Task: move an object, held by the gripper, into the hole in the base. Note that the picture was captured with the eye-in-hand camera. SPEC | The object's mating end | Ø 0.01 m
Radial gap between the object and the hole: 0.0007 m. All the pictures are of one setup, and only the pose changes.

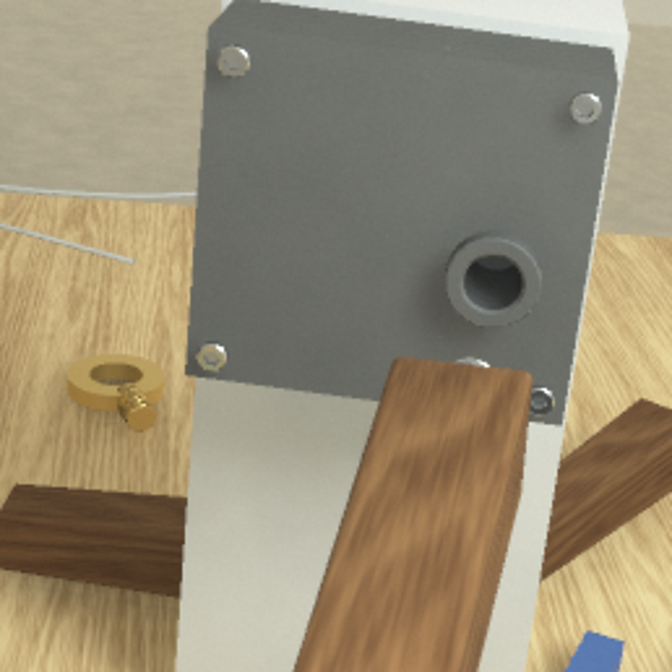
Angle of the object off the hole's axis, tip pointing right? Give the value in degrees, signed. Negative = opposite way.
3

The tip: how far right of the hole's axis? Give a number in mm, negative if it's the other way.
-2

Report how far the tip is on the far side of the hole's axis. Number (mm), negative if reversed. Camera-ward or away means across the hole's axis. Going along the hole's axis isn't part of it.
8
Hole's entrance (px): [492, 284]
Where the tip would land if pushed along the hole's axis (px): [476, 322]
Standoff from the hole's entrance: 28 mm

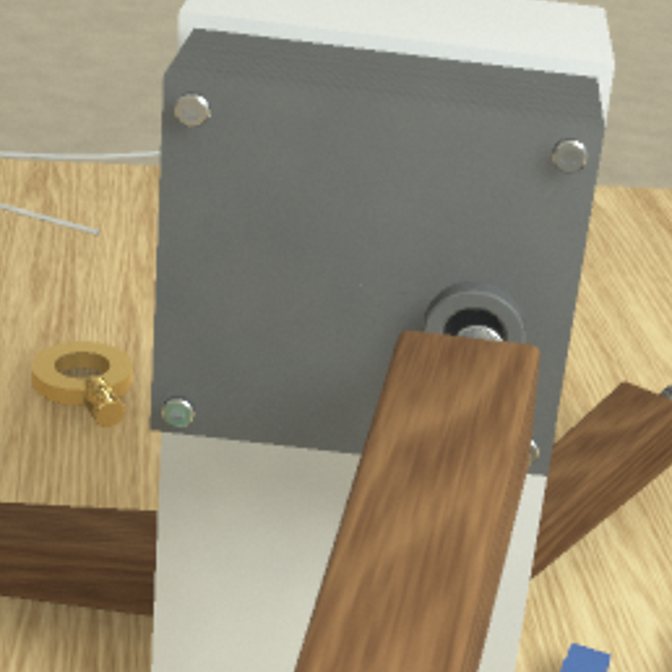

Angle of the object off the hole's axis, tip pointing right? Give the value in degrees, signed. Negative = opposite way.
5

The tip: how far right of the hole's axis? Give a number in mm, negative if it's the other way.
1

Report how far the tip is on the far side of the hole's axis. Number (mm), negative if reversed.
-2
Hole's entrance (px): [473, 338]
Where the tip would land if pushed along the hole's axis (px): [479, 328]
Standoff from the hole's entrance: 8 mm

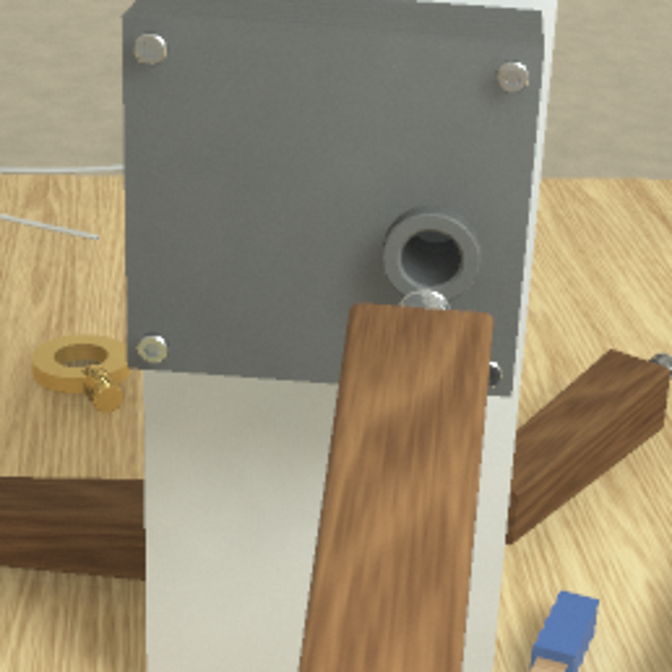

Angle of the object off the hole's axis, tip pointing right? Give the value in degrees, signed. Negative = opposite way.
0

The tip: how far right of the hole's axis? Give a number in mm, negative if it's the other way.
0

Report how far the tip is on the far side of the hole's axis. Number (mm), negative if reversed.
0
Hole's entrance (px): [430, 260]
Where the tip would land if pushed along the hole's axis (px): [430, 260]
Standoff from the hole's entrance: 24 mm

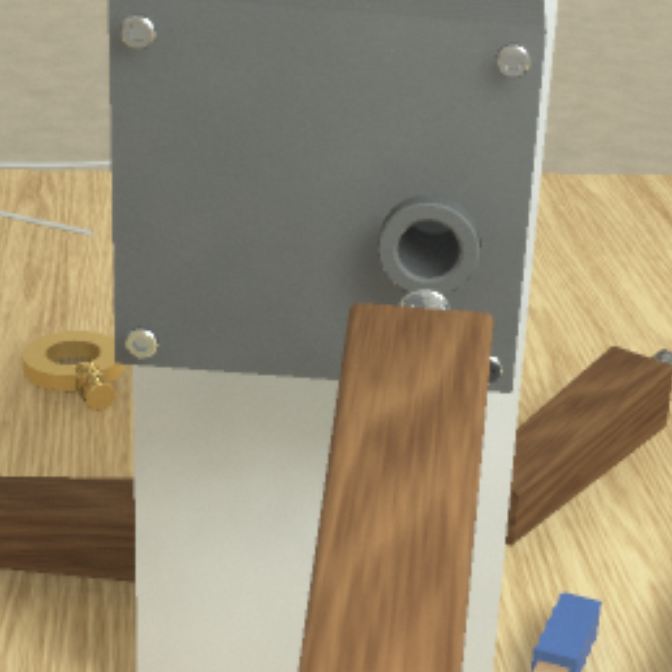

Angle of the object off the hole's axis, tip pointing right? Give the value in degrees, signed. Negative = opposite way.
0

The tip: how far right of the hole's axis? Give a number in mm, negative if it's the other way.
1

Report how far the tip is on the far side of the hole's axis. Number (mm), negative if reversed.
5
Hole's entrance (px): [428, 251]
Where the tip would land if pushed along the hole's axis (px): [428, 278]
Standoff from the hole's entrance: 16 mm

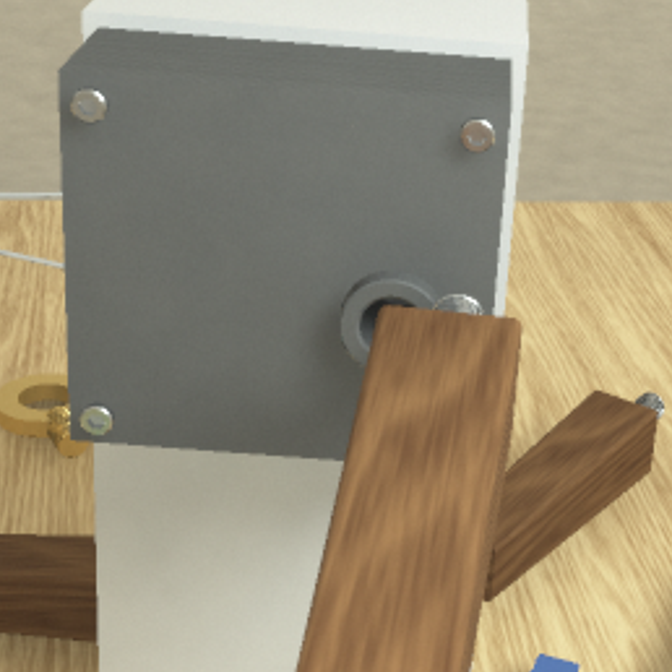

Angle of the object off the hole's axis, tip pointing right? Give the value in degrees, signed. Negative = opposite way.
3

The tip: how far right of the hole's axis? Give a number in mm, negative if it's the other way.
12

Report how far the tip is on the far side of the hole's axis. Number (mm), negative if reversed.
-4
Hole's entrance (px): [391, 328]
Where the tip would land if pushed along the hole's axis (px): [457, 314]
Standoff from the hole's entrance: 1 mm

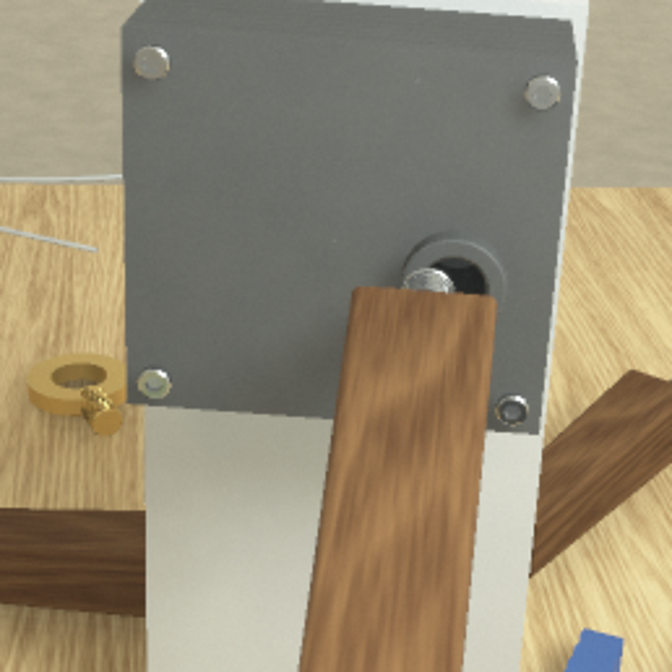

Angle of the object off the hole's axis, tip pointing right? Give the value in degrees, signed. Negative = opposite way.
0

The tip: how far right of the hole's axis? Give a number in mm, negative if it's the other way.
-4

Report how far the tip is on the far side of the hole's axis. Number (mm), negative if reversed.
0
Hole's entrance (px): [453, 289]
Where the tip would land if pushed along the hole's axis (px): [428, 286]
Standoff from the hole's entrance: 3 mm

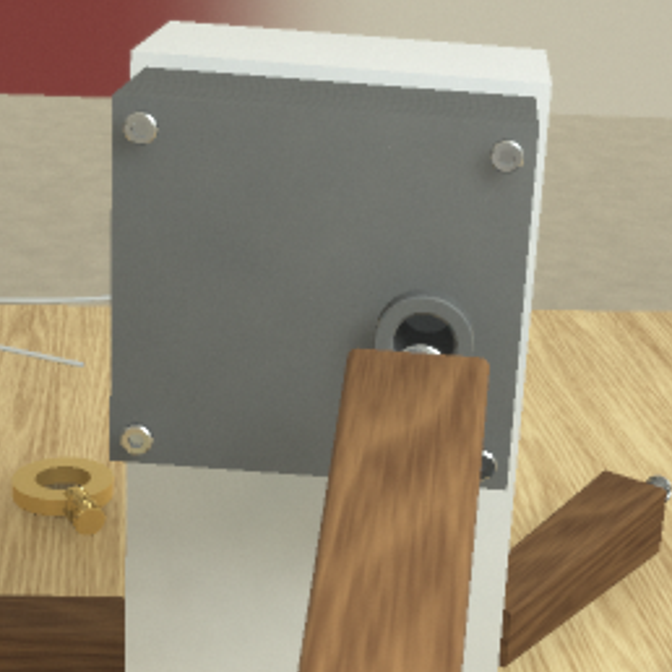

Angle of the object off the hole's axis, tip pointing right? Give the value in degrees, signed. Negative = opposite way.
0

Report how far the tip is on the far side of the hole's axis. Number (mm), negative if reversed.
0
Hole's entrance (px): [423, 344]
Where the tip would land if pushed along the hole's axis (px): [423, 346]
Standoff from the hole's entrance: 12 mm

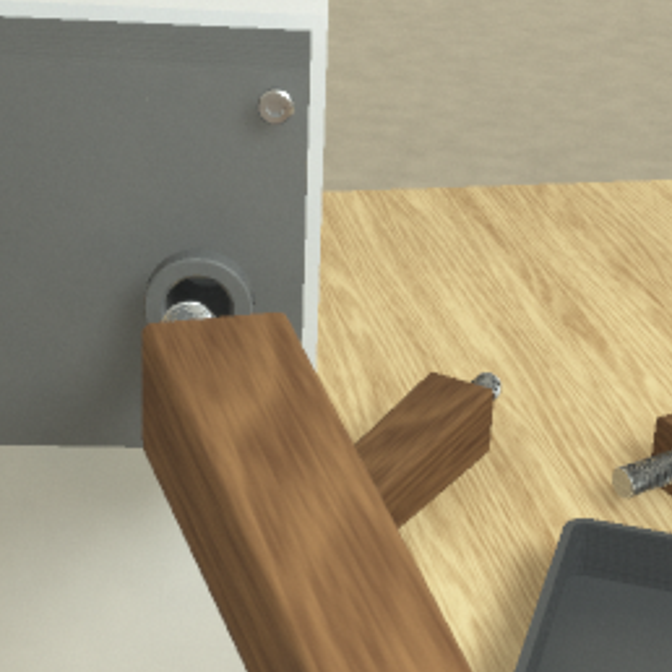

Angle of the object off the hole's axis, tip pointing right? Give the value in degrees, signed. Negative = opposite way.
-16

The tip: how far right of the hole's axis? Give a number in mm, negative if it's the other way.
-1

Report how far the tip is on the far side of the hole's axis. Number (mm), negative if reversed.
2
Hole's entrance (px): [197, 308]
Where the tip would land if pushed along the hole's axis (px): [188, 317]
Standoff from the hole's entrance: 3 mm
